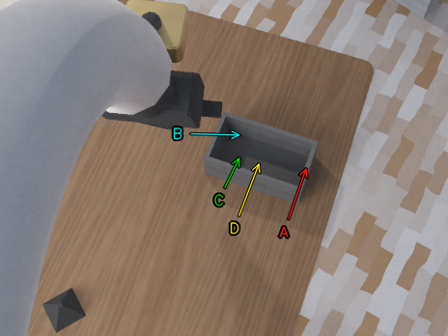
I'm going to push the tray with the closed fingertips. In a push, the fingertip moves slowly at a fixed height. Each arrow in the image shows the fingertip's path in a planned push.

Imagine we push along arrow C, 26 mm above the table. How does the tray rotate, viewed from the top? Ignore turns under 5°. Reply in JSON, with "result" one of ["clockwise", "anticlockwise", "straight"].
{"result": "clockwise"}
